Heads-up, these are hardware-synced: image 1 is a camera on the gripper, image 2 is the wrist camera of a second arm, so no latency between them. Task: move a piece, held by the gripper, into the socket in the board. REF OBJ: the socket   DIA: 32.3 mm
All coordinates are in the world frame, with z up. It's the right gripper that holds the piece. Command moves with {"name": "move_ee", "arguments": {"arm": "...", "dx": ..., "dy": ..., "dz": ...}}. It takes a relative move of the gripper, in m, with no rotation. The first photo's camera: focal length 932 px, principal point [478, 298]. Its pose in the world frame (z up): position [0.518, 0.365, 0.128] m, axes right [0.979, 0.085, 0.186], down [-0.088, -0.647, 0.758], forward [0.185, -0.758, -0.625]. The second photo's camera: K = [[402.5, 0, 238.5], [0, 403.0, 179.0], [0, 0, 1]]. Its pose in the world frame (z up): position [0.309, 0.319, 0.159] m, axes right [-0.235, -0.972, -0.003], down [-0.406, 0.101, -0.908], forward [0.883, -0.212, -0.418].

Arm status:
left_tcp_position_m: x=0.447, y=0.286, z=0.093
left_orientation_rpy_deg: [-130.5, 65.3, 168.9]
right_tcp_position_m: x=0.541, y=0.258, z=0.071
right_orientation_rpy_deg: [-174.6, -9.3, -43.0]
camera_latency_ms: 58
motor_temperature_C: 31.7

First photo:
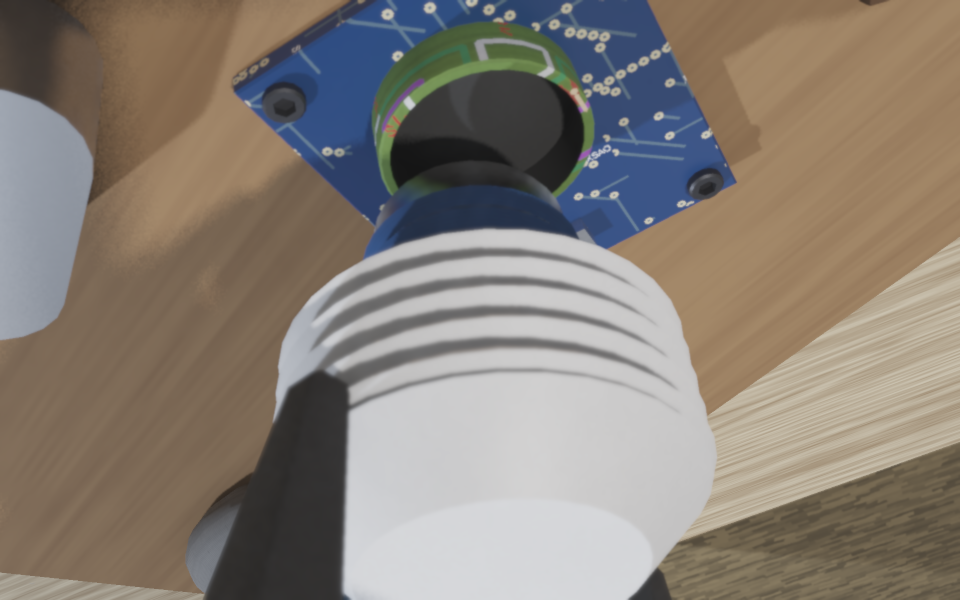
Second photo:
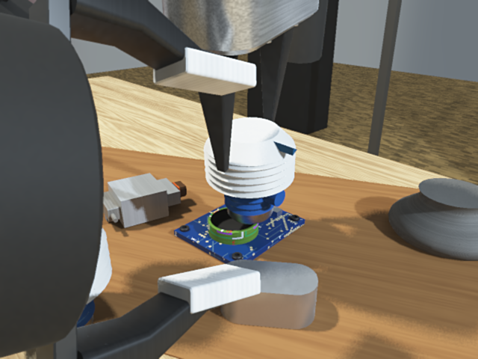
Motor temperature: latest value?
31.7 C
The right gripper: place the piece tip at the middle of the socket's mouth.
{"name": "move_ee", "arguments": {"arm": "right", "dx": 0.003, "dy": 0.011, "dz": -0.007}}
